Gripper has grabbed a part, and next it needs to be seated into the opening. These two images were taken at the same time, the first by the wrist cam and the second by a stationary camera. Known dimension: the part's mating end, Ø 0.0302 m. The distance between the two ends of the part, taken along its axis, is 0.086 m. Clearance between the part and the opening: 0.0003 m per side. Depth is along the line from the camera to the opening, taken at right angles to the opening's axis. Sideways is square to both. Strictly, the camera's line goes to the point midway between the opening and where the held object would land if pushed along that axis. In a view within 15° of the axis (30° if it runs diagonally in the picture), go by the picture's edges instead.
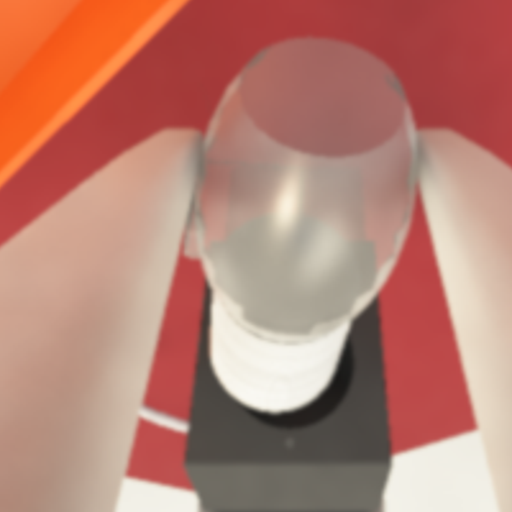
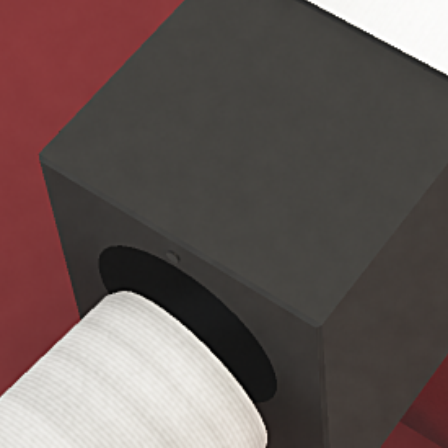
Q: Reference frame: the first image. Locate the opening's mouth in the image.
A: [291, 359]
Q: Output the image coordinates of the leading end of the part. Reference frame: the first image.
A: [274, 345]
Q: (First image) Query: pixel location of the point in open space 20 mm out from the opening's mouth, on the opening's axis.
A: [289, 323]
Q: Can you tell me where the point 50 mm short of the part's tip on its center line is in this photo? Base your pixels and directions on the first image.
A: [297, 225]
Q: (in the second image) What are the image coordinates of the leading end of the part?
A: [189, 370]
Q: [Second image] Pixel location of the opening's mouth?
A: [186, 325]
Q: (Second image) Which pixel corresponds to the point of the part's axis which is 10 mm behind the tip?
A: [137, 423]
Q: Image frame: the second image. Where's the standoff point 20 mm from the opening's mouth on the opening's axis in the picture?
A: [92, 438]
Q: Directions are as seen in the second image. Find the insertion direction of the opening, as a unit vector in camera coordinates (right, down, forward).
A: [0.55, -0.64, 0.54]
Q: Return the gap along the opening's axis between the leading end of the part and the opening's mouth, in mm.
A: 4.5 mm
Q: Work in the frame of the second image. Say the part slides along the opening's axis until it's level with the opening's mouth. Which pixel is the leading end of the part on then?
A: [210, 345]
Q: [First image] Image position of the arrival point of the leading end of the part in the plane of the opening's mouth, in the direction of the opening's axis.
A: [274, 353]
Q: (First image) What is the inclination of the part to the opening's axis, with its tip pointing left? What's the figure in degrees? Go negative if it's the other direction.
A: +7.2
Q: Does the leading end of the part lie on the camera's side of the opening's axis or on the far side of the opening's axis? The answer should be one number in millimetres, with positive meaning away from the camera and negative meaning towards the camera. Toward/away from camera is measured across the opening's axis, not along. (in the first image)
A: +1.8
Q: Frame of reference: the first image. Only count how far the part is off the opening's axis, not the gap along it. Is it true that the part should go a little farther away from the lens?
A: No
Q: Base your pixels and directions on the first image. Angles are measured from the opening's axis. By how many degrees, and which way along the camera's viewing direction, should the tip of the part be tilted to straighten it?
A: 1.9° away from the camera
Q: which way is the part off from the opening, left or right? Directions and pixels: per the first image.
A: left
